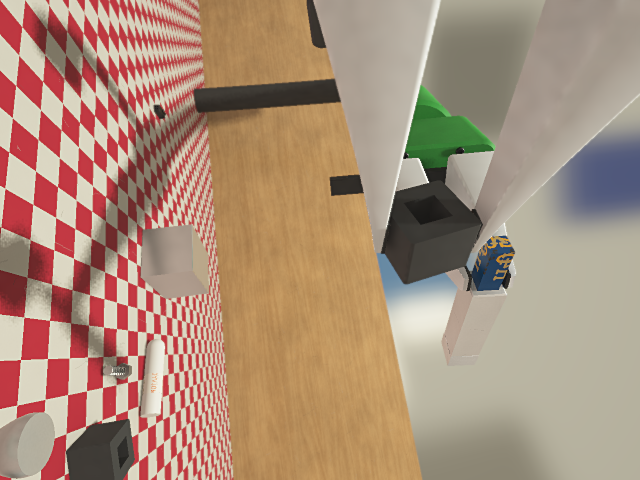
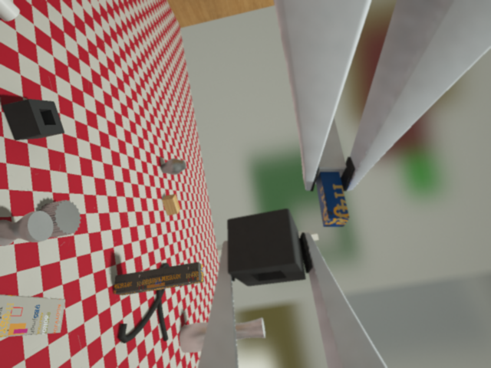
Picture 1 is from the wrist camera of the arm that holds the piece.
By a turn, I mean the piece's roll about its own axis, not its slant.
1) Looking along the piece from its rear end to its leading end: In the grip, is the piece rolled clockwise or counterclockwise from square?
counterclockwise

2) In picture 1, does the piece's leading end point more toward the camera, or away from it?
away
